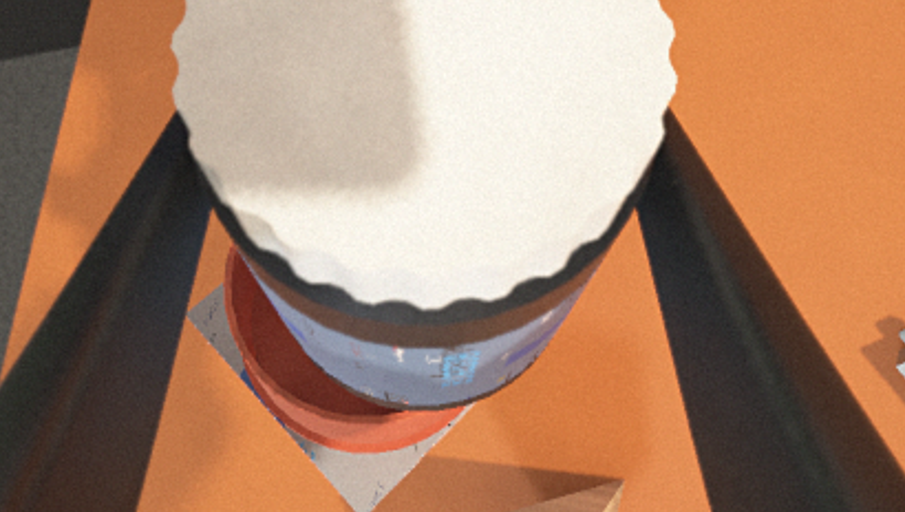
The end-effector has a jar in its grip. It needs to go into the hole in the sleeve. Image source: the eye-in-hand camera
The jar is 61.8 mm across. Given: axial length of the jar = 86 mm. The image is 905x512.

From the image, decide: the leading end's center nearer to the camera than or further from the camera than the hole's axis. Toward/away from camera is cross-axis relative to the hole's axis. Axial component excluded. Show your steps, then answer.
Leading end at x=423, y=263, hole at x=369, y=274
Gap along the axis ≈ 21.0 mm
Pushed straight in, it lands at x=418, y=290
Its miss has a component of 12.2 px nearer to the camera
Scale that way ≈ 4.06 px/mm
Offset = 12.2 / 4.06 = 3.0 mm
Answer: Nearer
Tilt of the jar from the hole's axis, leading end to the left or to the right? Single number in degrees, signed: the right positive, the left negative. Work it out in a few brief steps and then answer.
Leading end at x=423, y=263
50 mm back along its center line: x=423, y=164
If it were straight, that would be at x=443, y=162
The difference has a component of 19.0 px to the left
At about 6.32 px/mm, that's 19.0 / 6.32 = 3.0 mm
Its tail end leans asin(3.0 / 50) = 3° that way, so its leading end points to the right
Answer: 3
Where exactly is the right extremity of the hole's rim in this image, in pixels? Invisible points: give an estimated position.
x=504, y=286
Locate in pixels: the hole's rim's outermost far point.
x=382, y=153
